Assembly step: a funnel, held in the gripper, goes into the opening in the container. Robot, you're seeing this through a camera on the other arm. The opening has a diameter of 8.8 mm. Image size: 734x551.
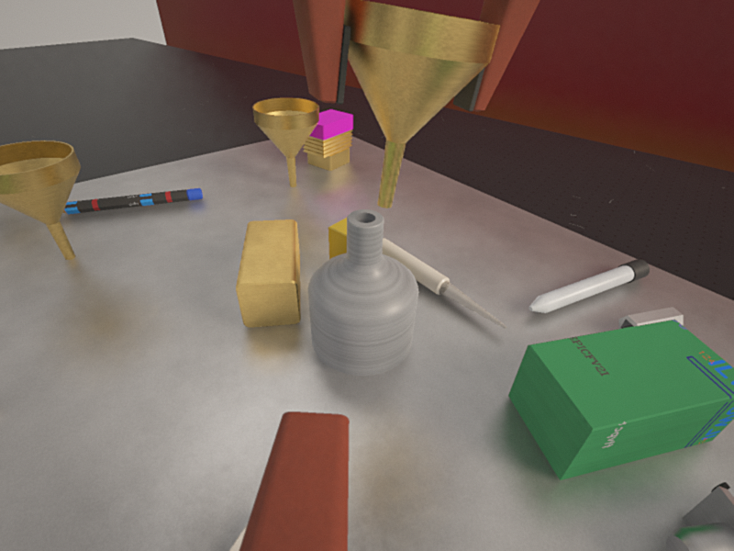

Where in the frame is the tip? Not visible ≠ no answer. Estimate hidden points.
(384, 205)
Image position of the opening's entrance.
(365, 217)
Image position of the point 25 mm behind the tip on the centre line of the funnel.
(395, 142)
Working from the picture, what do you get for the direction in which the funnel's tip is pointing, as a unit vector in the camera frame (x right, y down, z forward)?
[-0.15, 0.82, 0.56]
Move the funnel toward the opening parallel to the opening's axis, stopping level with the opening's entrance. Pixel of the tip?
(383, 221)
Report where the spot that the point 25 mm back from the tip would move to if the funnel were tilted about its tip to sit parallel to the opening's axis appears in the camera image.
(388, 143)
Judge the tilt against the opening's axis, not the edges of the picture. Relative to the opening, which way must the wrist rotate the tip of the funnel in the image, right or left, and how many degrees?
Right, 7 degrees
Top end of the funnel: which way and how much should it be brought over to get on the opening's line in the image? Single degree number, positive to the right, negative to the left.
-7°
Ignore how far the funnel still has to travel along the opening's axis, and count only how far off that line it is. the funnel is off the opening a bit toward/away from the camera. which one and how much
toward, 3 mm
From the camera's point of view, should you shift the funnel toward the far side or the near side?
The far side
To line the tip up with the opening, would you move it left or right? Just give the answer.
left
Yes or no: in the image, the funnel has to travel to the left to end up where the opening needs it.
Yes
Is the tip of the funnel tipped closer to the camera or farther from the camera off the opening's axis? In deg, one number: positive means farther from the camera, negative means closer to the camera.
-3
